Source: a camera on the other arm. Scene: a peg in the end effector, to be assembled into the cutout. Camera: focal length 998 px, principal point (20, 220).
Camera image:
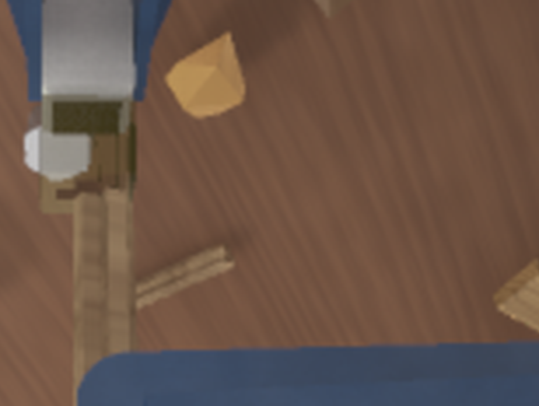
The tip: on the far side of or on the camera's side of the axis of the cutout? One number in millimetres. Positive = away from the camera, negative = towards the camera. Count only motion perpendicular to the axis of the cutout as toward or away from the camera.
-1
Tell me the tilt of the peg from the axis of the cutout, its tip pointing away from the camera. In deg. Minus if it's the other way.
+2
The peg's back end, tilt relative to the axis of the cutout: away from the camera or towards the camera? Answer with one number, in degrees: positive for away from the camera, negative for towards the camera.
-2
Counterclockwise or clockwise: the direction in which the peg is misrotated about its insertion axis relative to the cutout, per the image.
clockwise
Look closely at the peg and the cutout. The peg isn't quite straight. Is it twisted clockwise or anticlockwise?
clockwise
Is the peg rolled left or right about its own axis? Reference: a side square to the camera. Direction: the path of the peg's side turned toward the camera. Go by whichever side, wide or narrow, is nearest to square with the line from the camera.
Right
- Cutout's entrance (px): (86, 194)
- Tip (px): (103, 200)
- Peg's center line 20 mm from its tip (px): (105, 336)
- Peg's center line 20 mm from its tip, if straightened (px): (105, 338)
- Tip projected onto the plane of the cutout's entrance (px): (103, 191)
